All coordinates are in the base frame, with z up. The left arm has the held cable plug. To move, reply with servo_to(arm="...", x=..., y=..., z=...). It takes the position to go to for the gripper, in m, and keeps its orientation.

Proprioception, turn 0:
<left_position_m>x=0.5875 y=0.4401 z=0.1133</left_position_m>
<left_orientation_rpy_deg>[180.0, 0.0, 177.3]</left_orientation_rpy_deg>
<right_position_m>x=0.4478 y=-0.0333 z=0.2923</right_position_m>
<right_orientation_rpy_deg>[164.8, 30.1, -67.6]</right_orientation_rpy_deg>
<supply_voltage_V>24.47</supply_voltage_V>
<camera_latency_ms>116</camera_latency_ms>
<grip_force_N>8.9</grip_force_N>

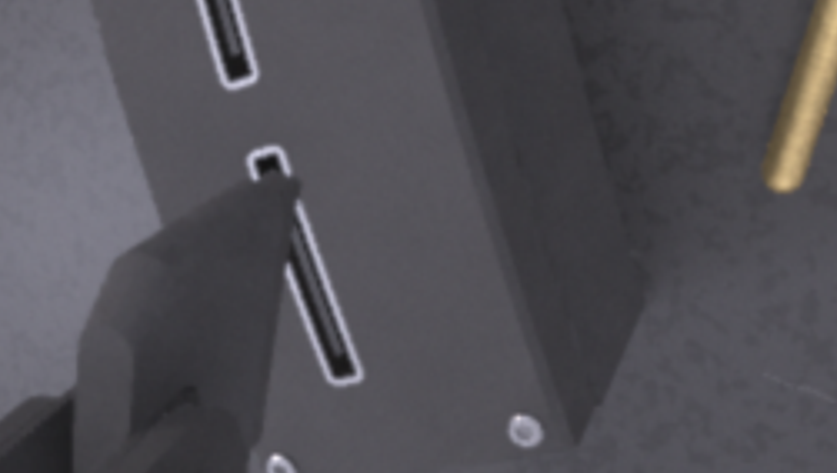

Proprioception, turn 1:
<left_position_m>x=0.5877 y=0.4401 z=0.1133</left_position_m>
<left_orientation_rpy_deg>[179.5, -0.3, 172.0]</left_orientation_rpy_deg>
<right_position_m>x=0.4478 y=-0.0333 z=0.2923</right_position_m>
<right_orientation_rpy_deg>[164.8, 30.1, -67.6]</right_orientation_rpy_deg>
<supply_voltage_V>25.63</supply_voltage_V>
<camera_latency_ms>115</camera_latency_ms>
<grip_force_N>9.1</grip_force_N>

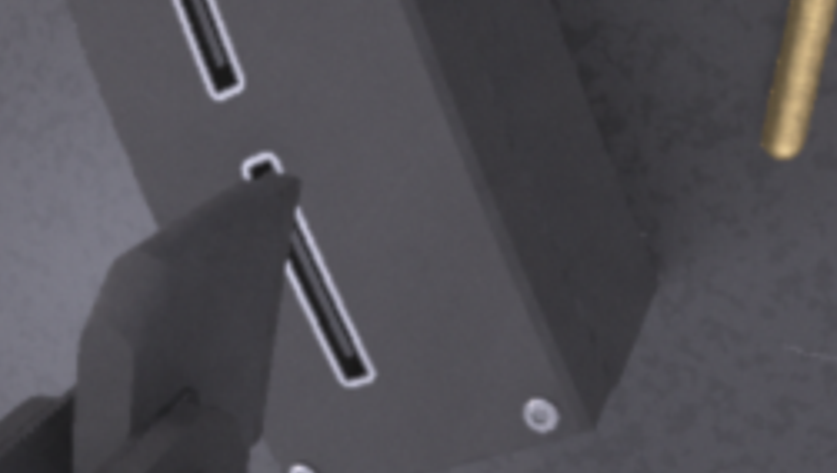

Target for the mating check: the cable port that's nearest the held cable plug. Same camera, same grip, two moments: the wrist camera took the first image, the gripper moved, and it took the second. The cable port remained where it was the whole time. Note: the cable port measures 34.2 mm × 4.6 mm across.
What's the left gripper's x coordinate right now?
0.5877 m
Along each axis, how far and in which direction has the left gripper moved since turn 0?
x=0.0002 y=0.0000 z=0.0000
